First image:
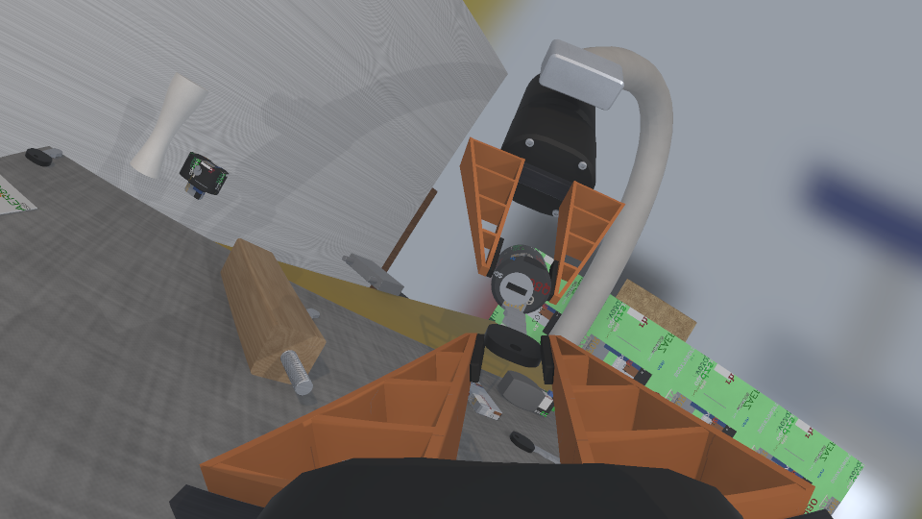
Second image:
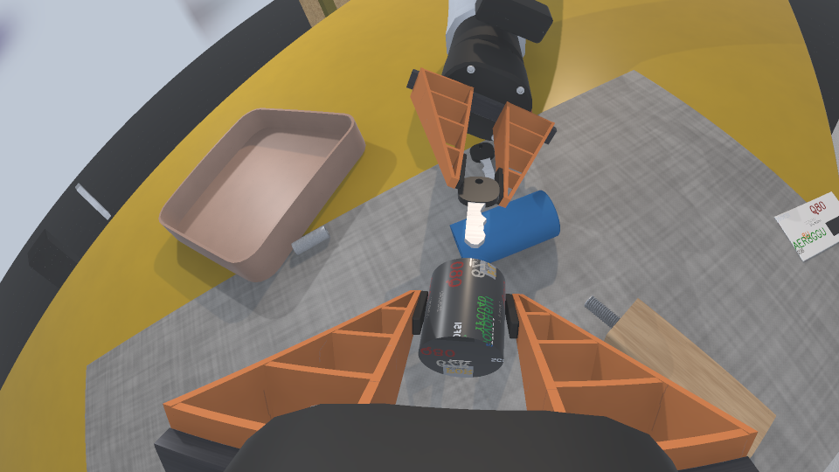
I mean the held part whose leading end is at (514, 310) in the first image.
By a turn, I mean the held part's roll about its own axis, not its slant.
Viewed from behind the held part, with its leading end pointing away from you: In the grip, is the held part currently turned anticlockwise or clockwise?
Clockwise
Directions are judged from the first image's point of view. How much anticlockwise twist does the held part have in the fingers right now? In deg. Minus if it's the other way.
-22
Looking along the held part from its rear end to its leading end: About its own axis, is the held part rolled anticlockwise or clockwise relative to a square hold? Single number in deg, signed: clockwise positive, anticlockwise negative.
+22
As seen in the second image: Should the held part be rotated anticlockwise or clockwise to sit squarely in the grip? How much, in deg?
Clockwise, 22°
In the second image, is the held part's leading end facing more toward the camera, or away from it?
Toward
